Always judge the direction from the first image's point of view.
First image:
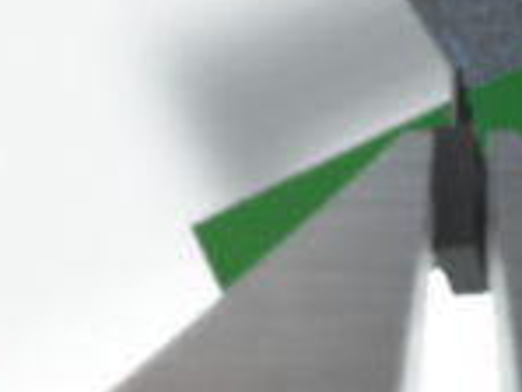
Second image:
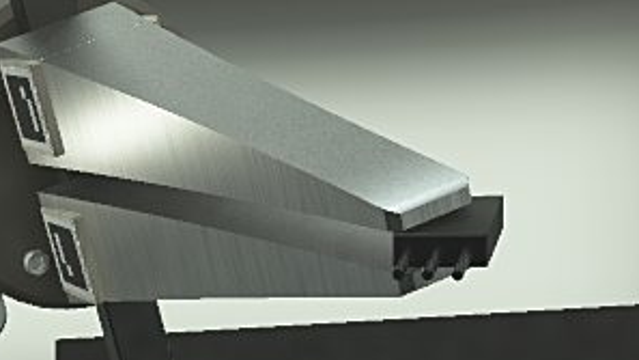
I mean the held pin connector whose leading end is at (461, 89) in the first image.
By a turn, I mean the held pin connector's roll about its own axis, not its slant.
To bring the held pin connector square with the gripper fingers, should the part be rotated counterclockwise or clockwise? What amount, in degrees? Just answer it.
10° clockwise
